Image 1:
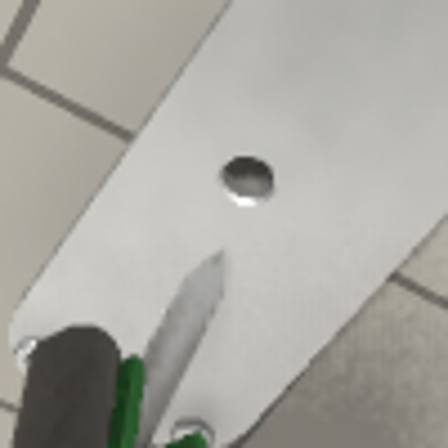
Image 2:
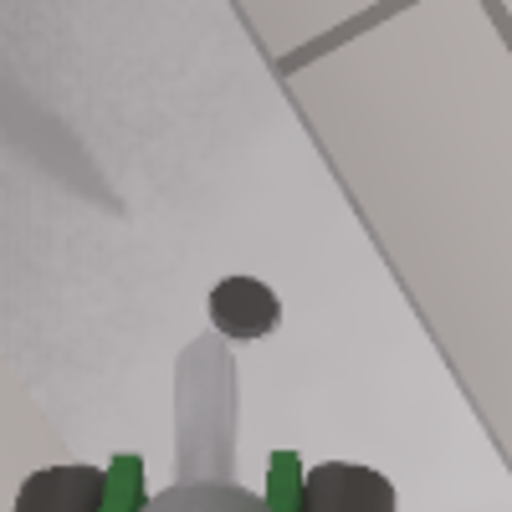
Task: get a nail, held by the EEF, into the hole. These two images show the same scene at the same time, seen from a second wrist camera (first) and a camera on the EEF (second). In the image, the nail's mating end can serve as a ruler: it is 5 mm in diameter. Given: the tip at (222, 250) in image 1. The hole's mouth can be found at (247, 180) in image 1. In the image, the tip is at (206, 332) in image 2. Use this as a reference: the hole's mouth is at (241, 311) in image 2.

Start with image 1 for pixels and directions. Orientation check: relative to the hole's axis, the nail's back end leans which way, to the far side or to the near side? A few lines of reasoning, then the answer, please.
Tip at (222, 250)
20 mm back along its center line: (167, 355)
If it were straight, that would be at (192, 369)
The difference has a component of 6.1 px to the near side
At about 6.63 px/mm, that's 6.1 / 6.63 = 0.9 mm
Its back end leans asin(0.9 / 20) = 3° that way, so its tip points to the far side
Final answer: Near side

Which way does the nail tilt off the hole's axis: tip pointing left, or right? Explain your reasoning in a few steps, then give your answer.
Tip at (222, 250)
20 mm back along its center line: (167, 355)
If it were straight, that would be at (192, 369)
The difference has a component of 27.7 px left
At about 9.4 px/mm, that's 27.7 / 9.4 = 2.9 mm
Its back end leans asin(2.9 / 20) = 8° that way, so its tip points right
Final answer: Right

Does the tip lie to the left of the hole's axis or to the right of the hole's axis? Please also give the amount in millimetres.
0.8 mm left

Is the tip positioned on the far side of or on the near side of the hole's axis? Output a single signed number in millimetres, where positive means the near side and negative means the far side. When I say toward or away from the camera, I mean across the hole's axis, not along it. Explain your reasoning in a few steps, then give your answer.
Image 1: tip at (222, 250), hole at (247, 180)
Image 2: tip at (206, 332), hole at (241, 311)
Let g be the gap along the axis, d the offset away from image 1's camera, and s the offset to the right in image 1
s ≈ -0.8 mm
In image 1 it looks 8.4 mm out along the axis: 0.62 g + 0.78 d = 8.4
In image 2 it looks 2.5 mm out along the axis: 0.46 g - 0.4 d + 0.79 s = 2.5
Solving: g = 9.6 mm, d = 3.2 mm
Final answer: -3.2
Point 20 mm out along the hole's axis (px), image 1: (220, 292)
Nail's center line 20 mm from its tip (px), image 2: (206, 432)
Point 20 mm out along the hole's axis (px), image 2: (212, 421)
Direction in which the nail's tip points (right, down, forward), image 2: [-0.11, -0.47, 0.87]
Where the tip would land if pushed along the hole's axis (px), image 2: (220, 282)
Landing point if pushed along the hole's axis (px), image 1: (235, 198)
